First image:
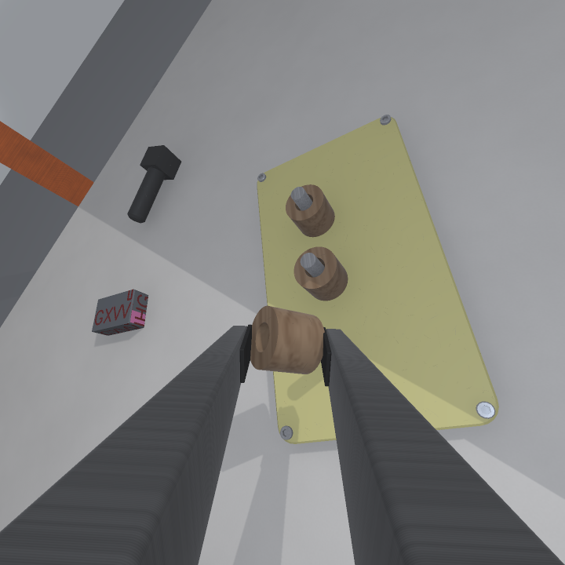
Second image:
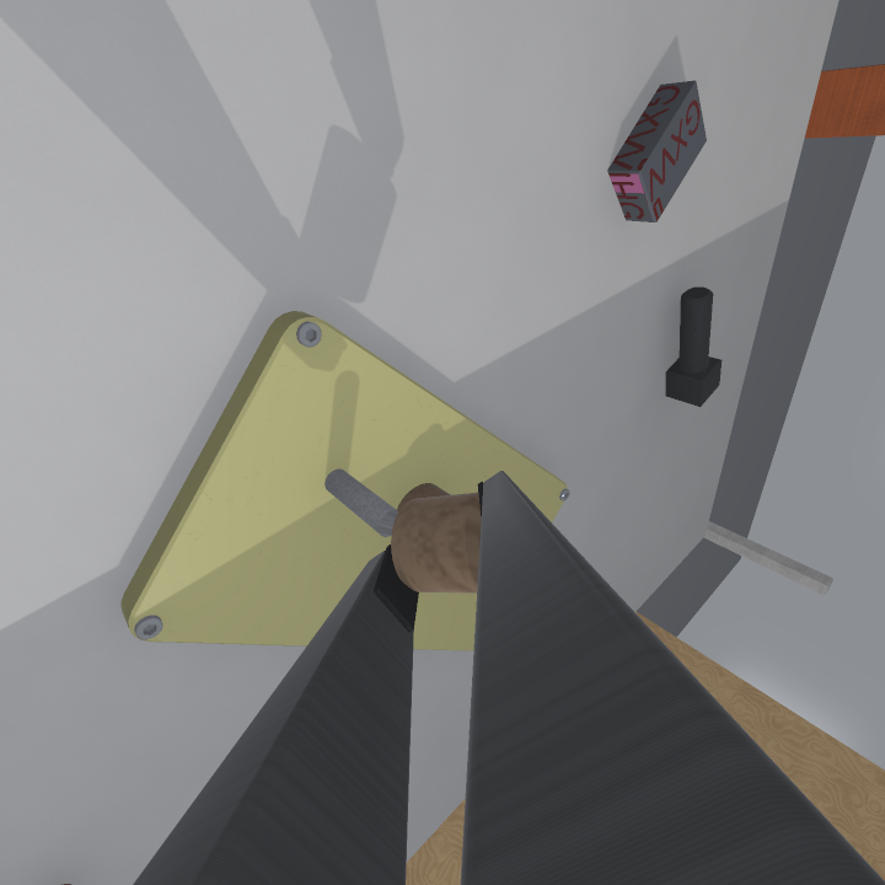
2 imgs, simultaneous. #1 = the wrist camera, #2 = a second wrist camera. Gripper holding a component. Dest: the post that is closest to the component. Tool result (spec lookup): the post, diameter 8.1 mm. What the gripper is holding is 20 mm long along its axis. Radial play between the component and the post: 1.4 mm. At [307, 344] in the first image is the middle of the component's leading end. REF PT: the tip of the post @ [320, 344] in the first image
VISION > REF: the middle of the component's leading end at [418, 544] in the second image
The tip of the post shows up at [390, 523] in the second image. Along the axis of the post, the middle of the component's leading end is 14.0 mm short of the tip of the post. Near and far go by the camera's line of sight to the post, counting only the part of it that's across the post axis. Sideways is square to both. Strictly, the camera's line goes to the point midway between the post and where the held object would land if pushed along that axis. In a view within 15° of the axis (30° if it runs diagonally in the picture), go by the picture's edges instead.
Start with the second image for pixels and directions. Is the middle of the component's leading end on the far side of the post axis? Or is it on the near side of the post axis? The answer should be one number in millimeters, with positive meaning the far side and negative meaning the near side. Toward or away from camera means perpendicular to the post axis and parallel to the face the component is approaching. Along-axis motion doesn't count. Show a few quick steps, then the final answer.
The second image: leading end at [418, 544], post at [390, 523]
The first image: leading end at [307, 344], post at [320, 344]
Let g be the gap along the axis, d the offset away from the second image's camera, and s the offset downward in the second image
s ≈ -0.2 mm
In the second image it looks 8.8 mm out along the axis: 0.75 g + 0.66 d = 8.8
In the first image it looks 2.4 mm across the axis (down is positive): -0.91 d - 0.42 s = 2.4
Solving: g = 14.0 mm, d = -2.5 mm
Answer: -2.5
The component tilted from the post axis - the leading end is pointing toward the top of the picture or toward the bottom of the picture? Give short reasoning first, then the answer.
Leading end at [418, 544]
10 mm back along its center line: [452, 543]
If it were straight, that would be at [444, 565]
The difference has a component of 22.4 px toward the top of the picture
At about 4.18 px/mm, that's 22.4 / 4.18 = 5.4 mm
Its back end leans asin(5.4 / 10) = 33° that way, so its leading end points toward the bottom of the picture
Answer: down
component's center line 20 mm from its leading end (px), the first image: [262, 337]
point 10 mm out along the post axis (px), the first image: [312, 339]
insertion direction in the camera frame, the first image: [0.46, 0.33, 0.83]
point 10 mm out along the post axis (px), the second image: [412, 541]
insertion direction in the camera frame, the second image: [-0.65, -0.37, 0.66]
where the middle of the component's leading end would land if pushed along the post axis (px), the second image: [386, 519]
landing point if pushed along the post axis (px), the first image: [320, 350]
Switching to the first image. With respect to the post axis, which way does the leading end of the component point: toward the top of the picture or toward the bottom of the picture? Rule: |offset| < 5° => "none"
up
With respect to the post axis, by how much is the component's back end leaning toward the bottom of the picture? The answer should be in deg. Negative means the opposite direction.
16
